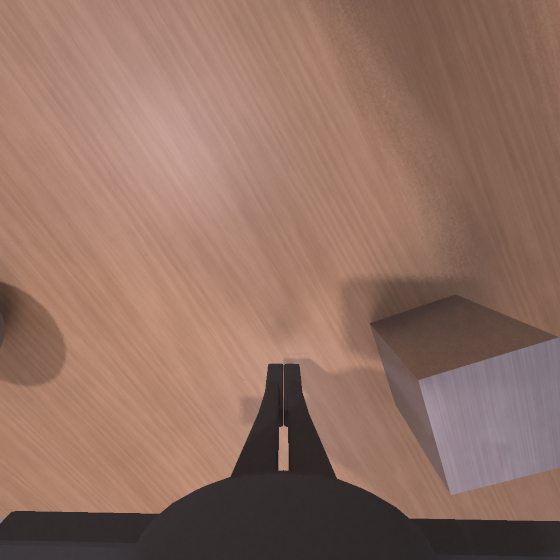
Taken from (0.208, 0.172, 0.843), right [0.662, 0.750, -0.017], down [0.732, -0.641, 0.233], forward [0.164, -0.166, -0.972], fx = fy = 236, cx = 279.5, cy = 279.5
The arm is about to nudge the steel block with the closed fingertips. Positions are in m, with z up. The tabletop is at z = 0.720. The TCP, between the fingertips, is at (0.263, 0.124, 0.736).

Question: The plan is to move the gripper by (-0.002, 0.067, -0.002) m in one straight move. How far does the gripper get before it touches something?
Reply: All the way

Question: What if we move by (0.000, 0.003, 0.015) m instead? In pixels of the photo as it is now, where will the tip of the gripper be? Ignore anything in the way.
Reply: (287, 386)
